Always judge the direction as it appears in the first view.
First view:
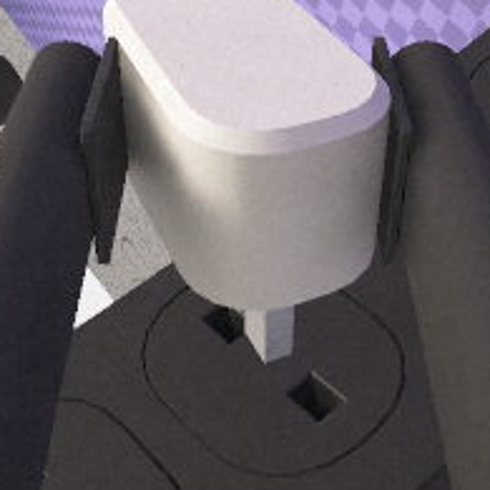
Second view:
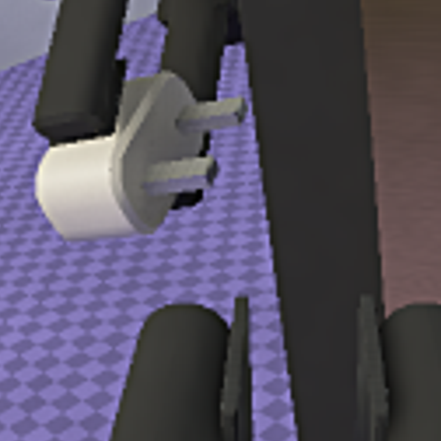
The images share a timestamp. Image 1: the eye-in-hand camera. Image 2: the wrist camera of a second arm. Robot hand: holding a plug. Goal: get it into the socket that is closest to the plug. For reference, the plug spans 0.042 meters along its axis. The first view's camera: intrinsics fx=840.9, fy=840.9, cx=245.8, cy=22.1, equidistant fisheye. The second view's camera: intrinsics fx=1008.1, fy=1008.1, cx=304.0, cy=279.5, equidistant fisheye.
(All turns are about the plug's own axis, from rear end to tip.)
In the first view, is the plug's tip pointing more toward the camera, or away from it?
away

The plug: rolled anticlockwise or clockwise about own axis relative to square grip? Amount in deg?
anticlockwise, 24 deg

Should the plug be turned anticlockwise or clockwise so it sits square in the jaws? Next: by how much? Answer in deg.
clockwise, 24 deg
